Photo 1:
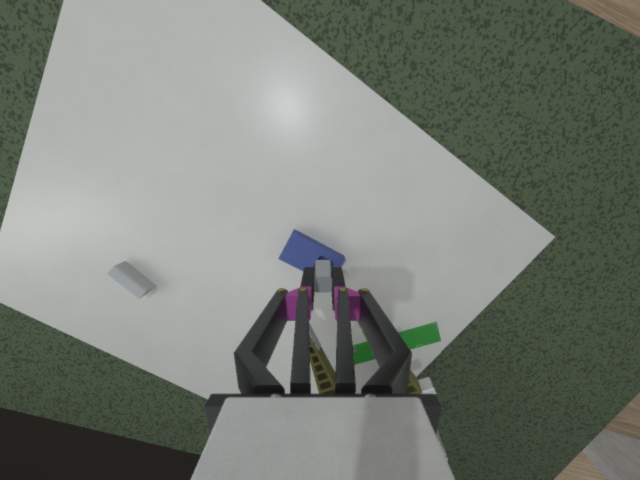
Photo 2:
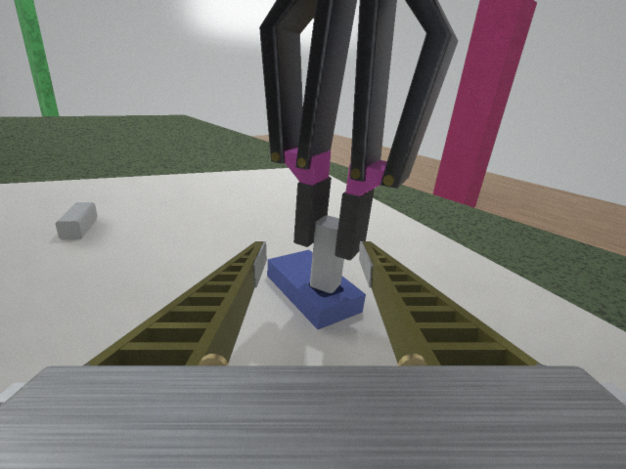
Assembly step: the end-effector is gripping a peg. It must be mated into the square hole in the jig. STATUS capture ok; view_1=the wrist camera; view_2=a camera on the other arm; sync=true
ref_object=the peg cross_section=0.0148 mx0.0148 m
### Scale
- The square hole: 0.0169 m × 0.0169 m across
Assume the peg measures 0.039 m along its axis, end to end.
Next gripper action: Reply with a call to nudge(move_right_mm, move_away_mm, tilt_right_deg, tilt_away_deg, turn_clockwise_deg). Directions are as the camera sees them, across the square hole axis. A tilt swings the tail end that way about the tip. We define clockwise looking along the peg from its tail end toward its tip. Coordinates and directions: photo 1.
nudge(0.5, -0.4, 0, 0, 29)
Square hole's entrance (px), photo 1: x=323, y=265
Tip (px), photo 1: x=322, y=266
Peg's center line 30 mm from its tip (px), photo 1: x=322, y=280
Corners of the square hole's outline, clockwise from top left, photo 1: x=320, y=254, x=334, y=262, x=326, y=275, x=312, y=268
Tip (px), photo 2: x=325, y=283
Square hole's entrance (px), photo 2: x=326, y=286
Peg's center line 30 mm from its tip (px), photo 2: x=330, y=237
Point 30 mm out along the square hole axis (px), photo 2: x=331, y=240
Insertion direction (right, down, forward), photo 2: [-0.08, 0.90, 0.42]
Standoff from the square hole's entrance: 2 mm
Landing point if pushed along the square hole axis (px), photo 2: x=325, y=286
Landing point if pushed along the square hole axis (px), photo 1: x=322, y=265
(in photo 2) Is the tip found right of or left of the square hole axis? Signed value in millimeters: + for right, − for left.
-1
